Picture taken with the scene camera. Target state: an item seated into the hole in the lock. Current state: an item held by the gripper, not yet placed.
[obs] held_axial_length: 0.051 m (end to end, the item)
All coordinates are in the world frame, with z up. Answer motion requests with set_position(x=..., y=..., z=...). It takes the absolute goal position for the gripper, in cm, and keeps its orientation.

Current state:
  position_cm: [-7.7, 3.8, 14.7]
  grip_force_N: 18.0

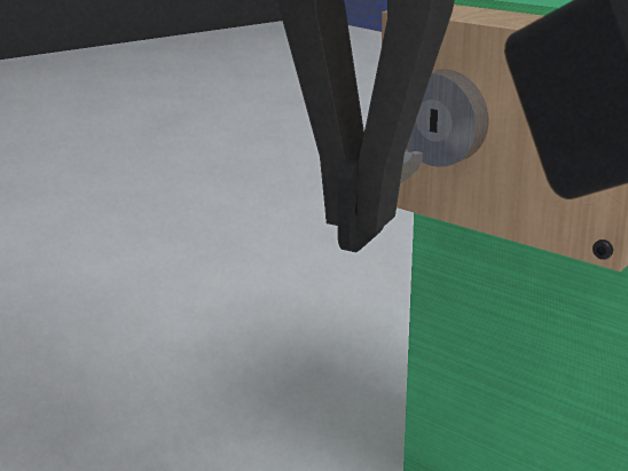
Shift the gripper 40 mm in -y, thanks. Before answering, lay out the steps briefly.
Now at [-7.7, 3.8, 14.7]
Move by [0.0, -4.0, 0.0]
x: -7.7 + 0.0 = -7.7
y: 3.8 - 4.0 = -0.2
z: 14.7 + 0.0 = 14.7
So: set_position(x=-7.7, y=-0.2, z=14.7)
